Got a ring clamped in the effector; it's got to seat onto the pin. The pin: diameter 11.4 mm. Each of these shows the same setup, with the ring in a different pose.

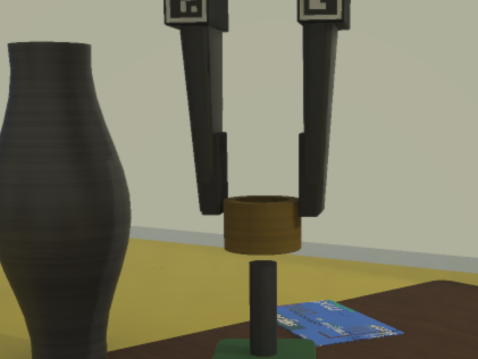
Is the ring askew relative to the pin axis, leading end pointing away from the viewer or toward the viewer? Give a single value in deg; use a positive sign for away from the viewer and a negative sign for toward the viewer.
0.0

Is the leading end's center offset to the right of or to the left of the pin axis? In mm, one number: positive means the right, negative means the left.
0.0

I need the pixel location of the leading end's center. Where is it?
(262,248)

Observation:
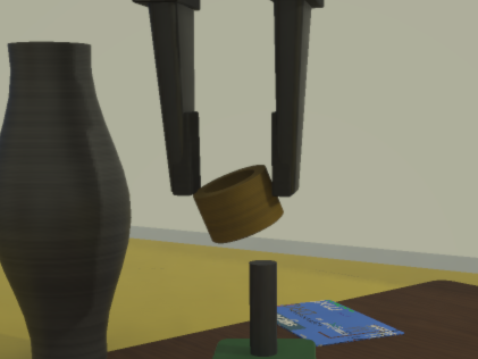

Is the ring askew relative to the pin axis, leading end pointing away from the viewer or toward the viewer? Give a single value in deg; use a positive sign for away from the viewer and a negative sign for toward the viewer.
+7.6

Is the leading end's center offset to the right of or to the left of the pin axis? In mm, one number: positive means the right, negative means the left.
-5.9

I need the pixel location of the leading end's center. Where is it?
(247,226)

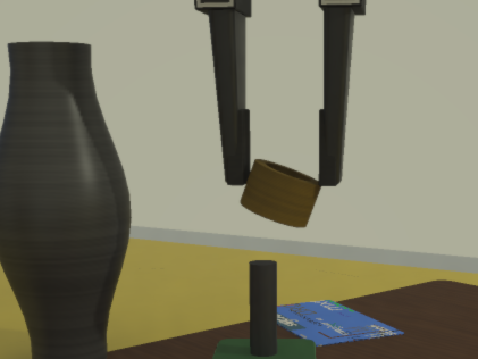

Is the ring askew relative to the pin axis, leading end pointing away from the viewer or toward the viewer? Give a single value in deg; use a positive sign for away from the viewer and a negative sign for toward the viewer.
+3.4

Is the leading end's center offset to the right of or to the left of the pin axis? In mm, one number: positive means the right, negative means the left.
+4.5

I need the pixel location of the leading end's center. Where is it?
(273,214)

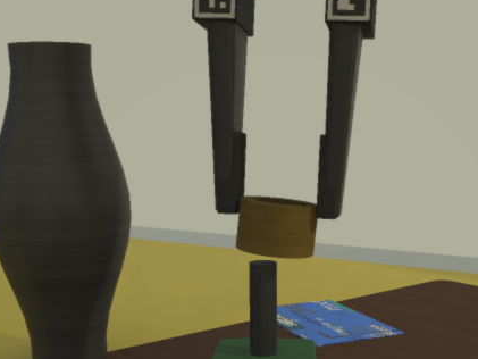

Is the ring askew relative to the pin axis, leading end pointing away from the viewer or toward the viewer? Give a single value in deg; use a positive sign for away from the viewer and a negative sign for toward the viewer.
-0.7

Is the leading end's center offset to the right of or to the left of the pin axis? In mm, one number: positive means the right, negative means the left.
+4.7

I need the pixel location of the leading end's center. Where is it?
(274,250)

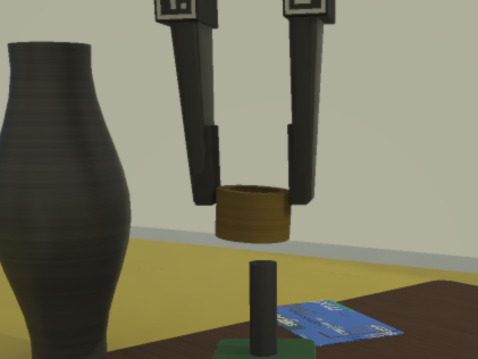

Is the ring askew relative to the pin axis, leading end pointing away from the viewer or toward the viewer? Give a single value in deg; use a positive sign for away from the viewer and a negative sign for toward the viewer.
+0.8

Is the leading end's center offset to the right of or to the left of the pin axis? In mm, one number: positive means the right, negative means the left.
-4.3

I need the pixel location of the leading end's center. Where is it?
(252,236)

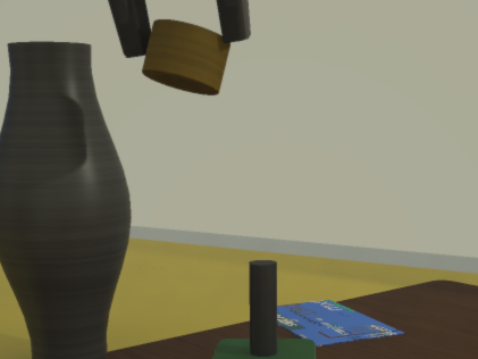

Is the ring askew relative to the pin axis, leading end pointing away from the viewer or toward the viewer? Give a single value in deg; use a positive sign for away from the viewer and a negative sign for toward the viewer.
-9.3

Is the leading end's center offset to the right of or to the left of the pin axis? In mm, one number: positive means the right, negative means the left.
-31.5

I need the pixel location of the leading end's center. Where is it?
(180,83)

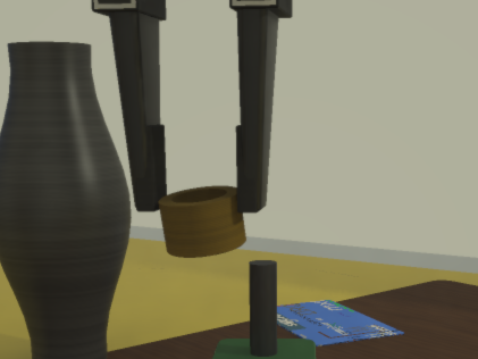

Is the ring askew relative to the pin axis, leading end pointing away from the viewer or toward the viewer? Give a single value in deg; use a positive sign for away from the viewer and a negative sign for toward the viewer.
+6.3

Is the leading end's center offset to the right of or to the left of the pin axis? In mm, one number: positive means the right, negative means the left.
-22.2

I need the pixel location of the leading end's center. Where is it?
(206,245)

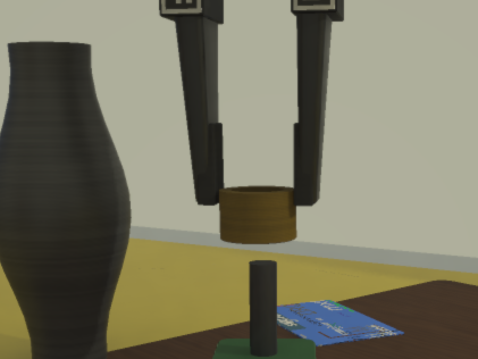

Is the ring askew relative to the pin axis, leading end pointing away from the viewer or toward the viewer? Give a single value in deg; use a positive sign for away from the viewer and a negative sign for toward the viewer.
-0.1

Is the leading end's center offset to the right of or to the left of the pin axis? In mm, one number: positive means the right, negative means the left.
-1.7

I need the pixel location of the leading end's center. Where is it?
(258,238)
